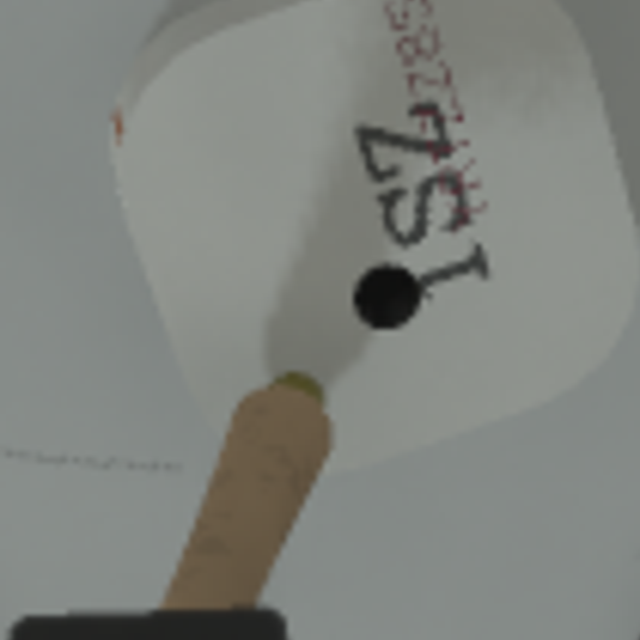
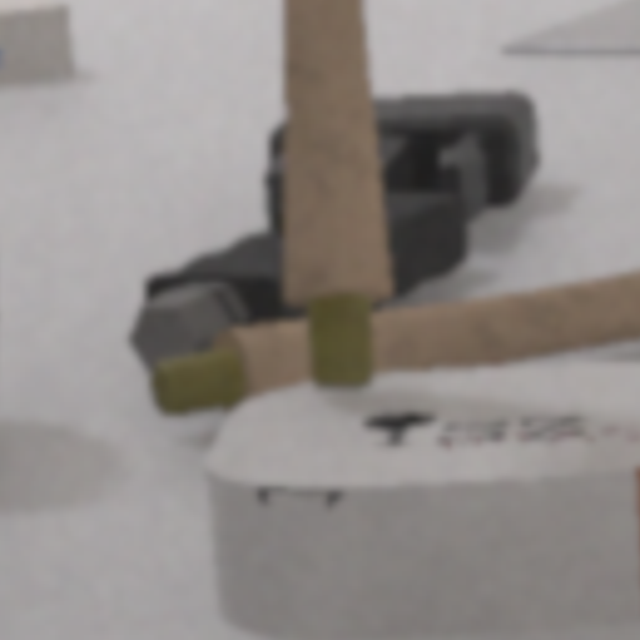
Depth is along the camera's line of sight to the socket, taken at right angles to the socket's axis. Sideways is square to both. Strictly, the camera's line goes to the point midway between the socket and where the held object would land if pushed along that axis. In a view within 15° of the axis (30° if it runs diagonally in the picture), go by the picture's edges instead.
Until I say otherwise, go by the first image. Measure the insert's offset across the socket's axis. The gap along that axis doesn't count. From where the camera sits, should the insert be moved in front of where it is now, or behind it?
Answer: in front
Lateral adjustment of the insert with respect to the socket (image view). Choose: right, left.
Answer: Right
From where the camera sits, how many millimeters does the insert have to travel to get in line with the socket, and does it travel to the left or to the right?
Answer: 9 mm, to the right
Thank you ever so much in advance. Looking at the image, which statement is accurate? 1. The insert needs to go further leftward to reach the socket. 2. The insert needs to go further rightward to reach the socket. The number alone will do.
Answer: 2
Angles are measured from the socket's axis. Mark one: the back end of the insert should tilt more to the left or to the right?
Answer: right
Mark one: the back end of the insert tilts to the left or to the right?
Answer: left
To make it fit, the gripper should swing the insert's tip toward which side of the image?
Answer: Left
